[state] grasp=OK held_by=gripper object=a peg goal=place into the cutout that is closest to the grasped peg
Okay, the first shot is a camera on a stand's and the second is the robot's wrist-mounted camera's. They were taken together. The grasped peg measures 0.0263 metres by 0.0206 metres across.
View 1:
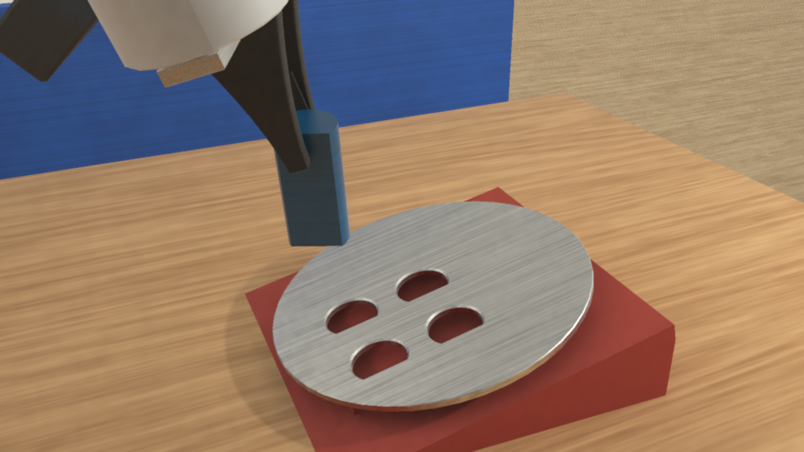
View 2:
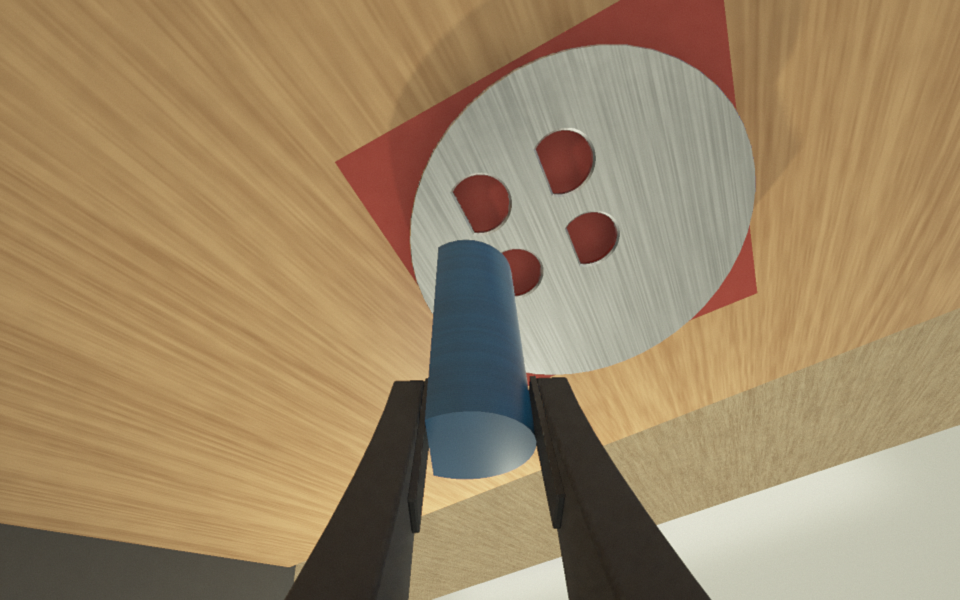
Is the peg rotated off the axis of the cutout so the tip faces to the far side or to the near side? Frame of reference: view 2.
Near side

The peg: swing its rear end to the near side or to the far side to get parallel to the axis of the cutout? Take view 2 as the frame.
Near side

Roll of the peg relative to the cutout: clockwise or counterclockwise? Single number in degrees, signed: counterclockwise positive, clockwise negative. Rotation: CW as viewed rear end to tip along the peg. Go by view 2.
-26

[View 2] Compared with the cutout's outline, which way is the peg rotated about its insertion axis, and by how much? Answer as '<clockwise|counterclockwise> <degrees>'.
clockwise 26

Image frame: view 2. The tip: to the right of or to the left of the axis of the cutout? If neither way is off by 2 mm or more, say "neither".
Left

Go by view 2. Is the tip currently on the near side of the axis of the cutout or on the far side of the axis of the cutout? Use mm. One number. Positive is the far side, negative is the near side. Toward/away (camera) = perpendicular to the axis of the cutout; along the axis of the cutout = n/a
-7.0

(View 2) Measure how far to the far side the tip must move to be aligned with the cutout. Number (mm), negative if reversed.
7.0

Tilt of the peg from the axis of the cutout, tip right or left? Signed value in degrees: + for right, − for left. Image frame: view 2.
4

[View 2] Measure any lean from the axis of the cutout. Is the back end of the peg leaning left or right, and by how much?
Left, 4°

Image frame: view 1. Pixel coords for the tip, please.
(319, 235)

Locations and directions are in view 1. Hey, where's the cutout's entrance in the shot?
(378, 358)

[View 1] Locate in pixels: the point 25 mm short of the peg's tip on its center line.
(312, 186)

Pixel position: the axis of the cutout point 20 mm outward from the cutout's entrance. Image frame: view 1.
(368, 327)

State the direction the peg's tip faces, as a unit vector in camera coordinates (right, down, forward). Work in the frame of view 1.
[0.05, 0.82, 0.57]

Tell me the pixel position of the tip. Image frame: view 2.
(466, 277)

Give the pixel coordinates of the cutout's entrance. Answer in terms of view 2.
(480, 205)

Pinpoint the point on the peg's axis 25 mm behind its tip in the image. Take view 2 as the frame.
(467, 341)

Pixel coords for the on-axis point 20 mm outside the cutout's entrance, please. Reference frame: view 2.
(483, 220)

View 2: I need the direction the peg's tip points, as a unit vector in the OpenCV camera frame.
[-0.03, -0.67, 0.74]

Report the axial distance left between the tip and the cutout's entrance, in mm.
80.3

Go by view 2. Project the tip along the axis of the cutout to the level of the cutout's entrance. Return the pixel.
(458, 194)

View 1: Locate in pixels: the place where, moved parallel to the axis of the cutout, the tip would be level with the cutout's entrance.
(365, 374)

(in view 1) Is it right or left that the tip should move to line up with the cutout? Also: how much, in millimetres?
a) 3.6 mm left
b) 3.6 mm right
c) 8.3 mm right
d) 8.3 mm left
c

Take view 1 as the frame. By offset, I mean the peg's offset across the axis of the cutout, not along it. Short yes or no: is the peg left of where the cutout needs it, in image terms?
Yes

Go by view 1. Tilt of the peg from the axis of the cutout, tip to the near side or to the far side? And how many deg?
5° to the far side
